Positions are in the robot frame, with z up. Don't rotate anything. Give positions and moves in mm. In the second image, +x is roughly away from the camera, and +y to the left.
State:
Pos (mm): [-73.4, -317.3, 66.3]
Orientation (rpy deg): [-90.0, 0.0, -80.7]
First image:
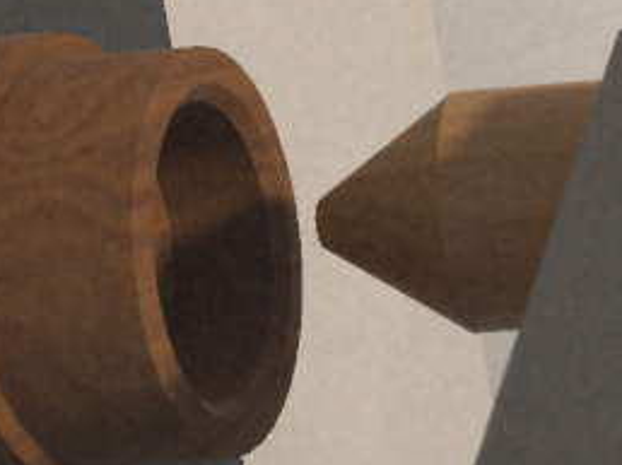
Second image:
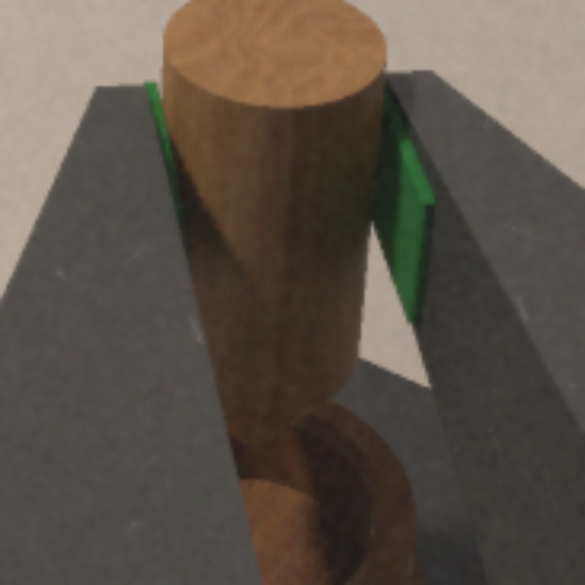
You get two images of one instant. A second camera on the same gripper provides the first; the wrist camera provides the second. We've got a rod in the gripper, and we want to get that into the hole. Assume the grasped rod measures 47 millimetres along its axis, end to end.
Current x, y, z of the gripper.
[-73.4, -317.3, 66.3]
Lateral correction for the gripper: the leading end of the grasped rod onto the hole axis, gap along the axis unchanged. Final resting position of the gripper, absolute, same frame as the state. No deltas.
[-75.7, -317.6, 66.3]
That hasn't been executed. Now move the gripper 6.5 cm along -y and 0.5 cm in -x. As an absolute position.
[-78.4, -382.3, 66.3]
